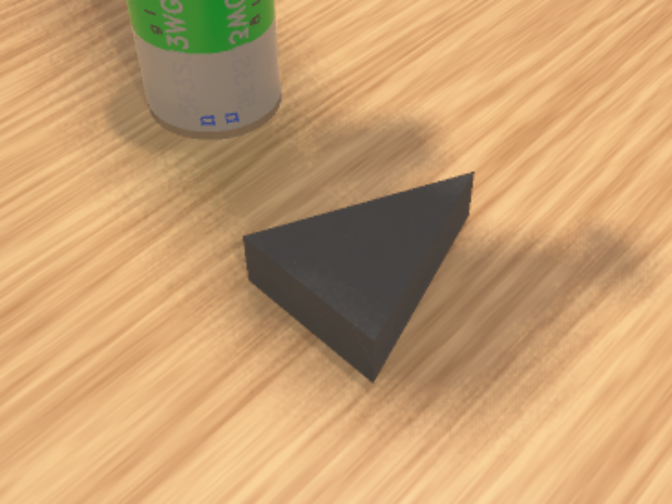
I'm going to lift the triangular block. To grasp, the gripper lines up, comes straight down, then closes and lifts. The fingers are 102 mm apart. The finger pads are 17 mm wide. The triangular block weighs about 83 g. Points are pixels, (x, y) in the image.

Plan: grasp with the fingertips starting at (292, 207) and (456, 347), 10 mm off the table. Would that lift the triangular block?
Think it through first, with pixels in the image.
Way in: clear.
The fingers overlap it by 15 mm from their tips.
Width at the pads: 55 mm
Once gripped, the pads press on it about 20° from head-on.
Weight: about 83 g
Center of mass: (366, 267), 1 mm horizontally from the middle of where it's gripped
The pads can hold that.
Answer: Yes.
